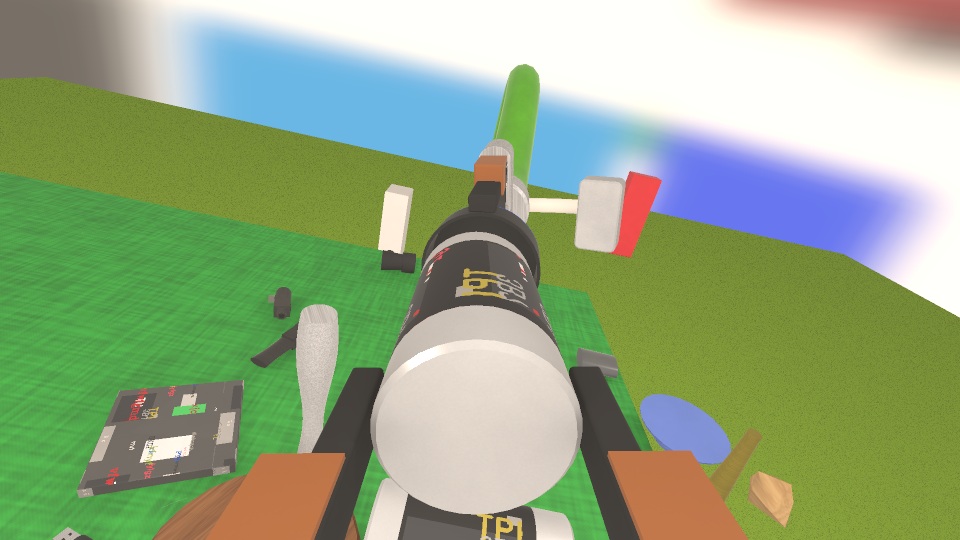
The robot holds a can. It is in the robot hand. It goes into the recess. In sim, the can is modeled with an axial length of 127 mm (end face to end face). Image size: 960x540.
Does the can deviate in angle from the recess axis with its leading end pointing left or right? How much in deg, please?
left, 7 degrees
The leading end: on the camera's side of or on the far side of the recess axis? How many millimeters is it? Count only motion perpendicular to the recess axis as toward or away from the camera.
camera's side, 1 mm
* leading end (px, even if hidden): (476, 284)
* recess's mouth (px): (479, 272)
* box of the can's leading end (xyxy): [424, 234, 527, 331]
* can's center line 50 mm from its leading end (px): (476, 323)
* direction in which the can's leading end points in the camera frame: [-0.01, -0.33, 0.94]
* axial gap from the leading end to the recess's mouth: 24 mm
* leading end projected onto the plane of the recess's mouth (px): (480, 271)
